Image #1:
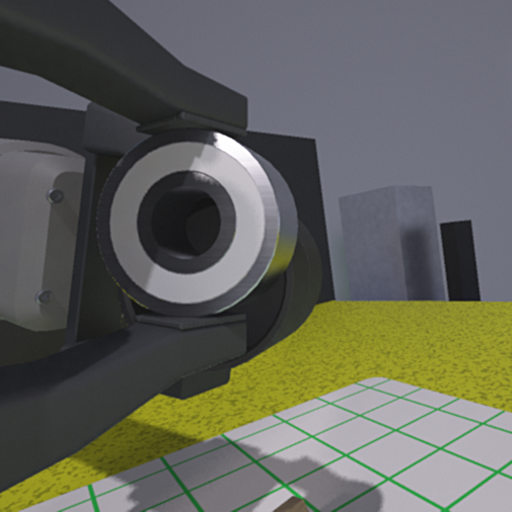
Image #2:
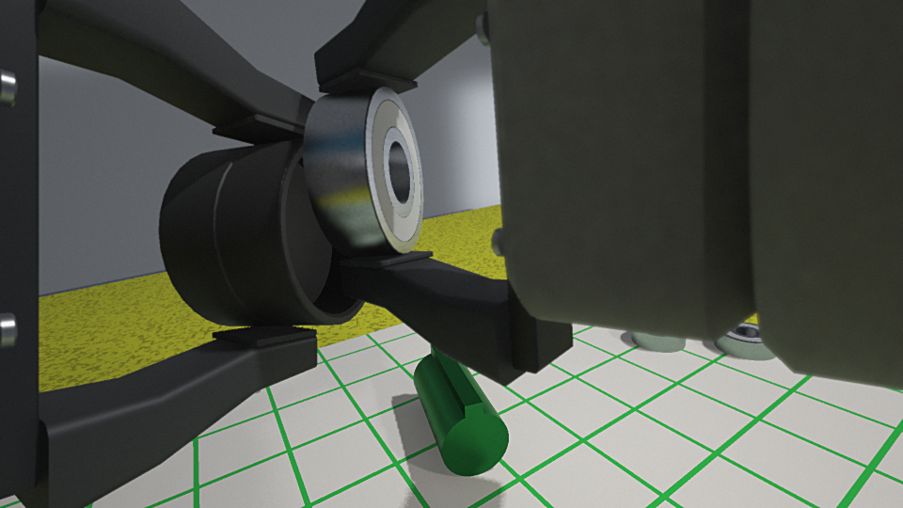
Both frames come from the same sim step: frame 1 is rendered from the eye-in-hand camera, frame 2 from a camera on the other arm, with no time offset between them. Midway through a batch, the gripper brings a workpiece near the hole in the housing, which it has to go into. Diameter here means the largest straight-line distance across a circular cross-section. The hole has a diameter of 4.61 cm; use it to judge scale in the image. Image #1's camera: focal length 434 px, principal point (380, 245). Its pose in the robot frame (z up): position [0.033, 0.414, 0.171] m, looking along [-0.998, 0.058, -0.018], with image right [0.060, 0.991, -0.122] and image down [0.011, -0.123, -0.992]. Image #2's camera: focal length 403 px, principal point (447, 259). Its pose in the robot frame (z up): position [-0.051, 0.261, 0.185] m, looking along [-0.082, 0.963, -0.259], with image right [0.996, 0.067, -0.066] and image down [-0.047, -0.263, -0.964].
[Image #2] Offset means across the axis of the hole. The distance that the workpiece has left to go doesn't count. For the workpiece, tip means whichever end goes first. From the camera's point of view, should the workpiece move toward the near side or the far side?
Toward the near side.

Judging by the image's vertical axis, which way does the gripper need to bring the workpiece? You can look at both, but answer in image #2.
Down

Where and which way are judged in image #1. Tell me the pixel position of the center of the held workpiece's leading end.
(216, 226)

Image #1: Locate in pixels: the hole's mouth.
(202, 279)

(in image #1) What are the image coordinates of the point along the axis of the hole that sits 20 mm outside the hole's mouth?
(159, 285)

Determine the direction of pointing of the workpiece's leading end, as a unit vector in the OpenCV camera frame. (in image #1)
[0.08, 0.02, 1.00]

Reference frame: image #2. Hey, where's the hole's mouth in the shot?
(339, 231)

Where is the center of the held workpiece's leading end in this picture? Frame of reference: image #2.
(348, 178)

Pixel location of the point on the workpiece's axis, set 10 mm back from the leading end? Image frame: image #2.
(381, 175)

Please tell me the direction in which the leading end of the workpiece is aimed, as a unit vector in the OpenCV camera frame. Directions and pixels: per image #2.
[-0.97, 0.05, 0.23]

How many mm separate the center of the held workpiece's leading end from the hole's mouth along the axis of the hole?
2 mm

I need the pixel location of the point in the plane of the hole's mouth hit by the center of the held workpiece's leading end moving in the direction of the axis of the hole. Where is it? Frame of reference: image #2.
(341, 179)

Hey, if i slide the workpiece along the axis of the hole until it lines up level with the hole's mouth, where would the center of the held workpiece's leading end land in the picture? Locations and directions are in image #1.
(220, 226)

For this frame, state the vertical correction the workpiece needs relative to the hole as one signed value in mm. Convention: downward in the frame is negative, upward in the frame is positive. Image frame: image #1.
-15 mm

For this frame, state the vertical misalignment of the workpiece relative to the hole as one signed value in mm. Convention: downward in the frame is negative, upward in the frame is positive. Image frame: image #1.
+15 mm
